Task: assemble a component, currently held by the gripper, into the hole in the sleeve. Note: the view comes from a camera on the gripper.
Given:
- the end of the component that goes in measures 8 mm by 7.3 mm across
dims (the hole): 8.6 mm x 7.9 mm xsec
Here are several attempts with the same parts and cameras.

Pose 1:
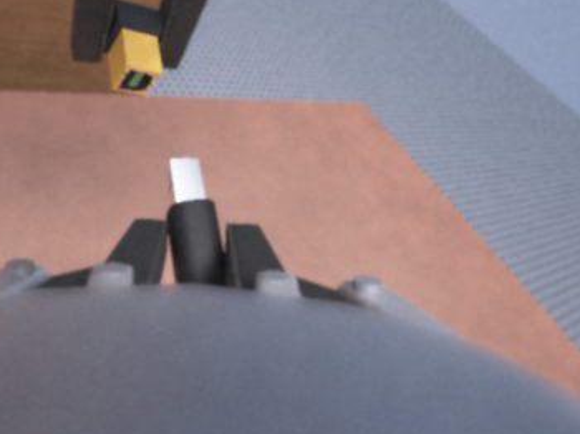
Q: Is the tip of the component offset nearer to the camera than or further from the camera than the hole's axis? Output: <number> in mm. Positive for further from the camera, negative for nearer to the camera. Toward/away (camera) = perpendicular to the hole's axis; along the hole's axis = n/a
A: 1.2
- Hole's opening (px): (136, 81)
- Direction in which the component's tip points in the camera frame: [-0.17, -0.89, 0.42]

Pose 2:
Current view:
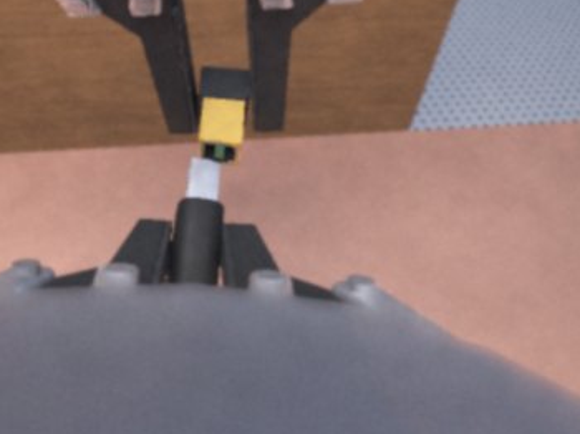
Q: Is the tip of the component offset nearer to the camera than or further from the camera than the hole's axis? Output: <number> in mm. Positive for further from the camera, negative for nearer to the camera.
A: 4.1
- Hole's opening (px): (219, 153)
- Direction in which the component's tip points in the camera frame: [0.08, -0.85, 0.51]

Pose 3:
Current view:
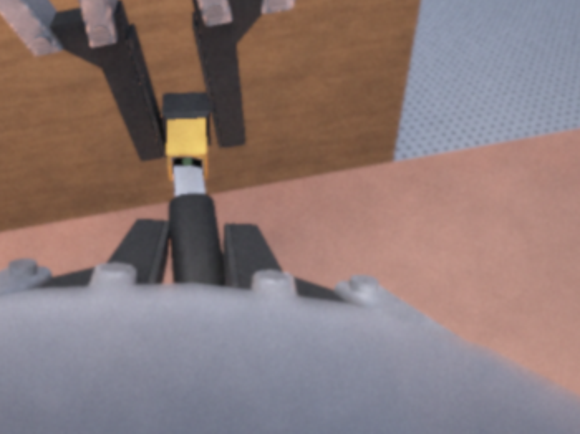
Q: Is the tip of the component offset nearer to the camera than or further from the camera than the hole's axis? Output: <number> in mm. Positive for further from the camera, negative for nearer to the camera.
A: 0.1
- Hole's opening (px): (187, 167)
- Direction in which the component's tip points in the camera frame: [-0.11, -0.68, 0.73]

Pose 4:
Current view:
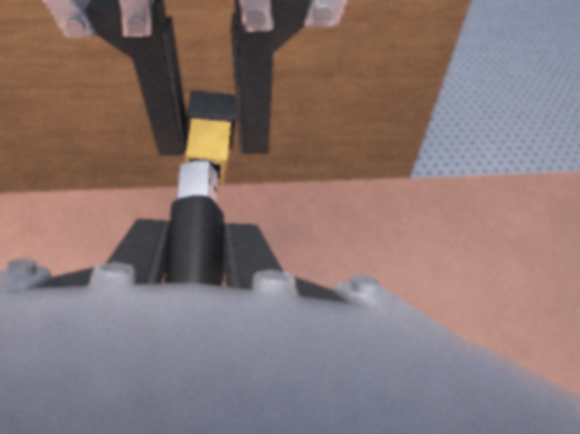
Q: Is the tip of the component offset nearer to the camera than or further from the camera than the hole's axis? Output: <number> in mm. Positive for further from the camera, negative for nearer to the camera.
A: -0.8
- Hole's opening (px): (205, 170)
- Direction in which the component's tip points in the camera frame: [0.03, -0.79, 0.61]

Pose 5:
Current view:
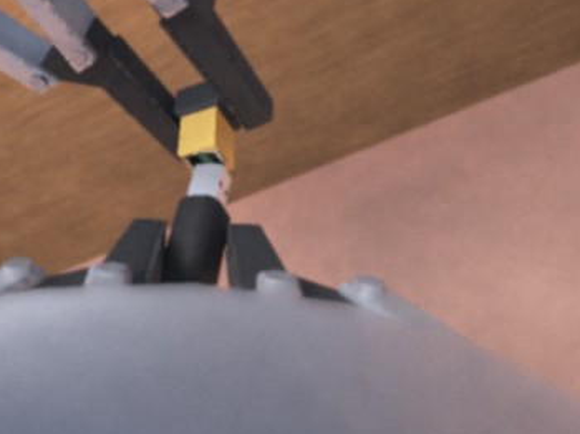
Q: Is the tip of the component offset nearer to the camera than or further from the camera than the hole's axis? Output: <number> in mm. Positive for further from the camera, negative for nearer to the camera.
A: 3.0
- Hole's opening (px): (206, 162)
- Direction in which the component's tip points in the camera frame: [0.19, -0.74, 0.64]
